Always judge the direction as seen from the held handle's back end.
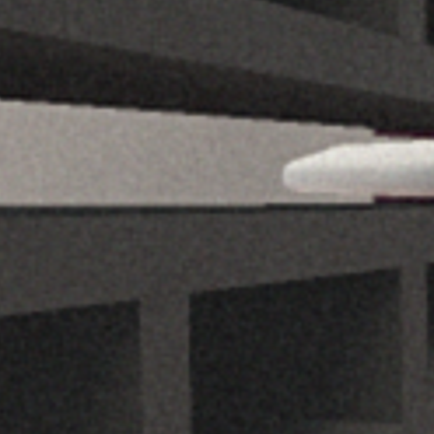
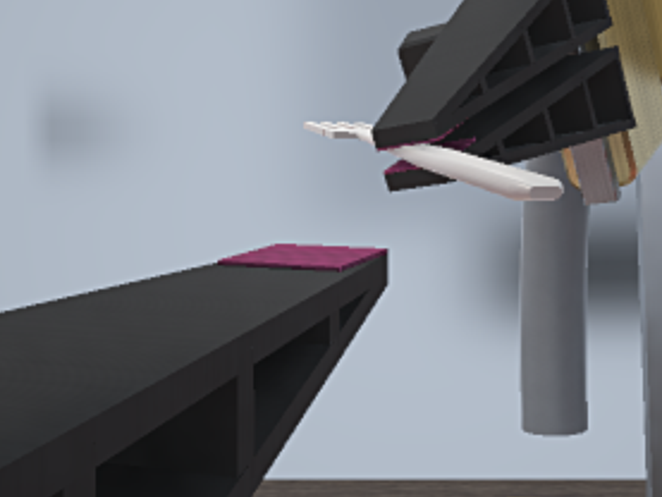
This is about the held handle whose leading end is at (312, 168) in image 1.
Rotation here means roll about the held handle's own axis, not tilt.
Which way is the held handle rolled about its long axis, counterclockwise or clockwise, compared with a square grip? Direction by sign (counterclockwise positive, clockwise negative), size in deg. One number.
19.2
